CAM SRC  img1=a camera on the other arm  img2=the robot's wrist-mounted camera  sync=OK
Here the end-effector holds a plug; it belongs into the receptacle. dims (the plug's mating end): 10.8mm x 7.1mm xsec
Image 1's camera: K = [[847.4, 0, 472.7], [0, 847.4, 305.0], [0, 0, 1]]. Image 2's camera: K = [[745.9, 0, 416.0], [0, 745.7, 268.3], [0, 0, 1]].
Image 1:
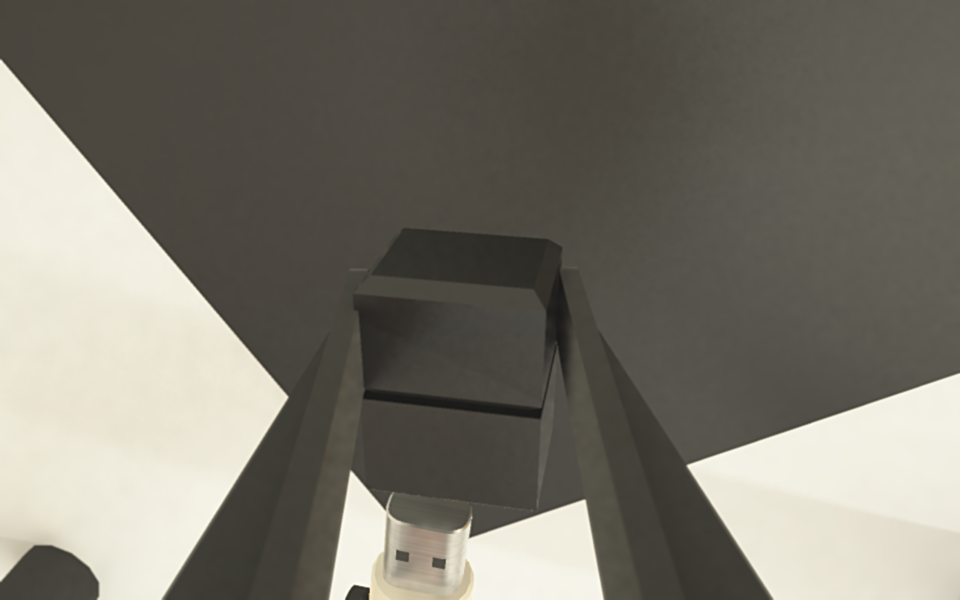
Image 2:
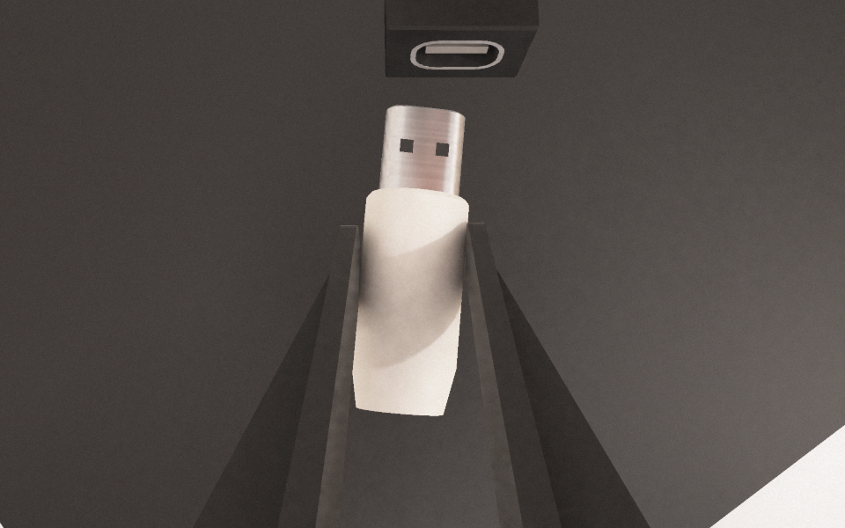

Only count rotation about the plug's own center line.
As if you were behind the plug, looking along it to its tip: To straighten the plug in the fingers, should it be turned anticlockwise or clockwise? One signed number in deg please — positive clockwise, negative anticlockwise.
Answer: -4.9
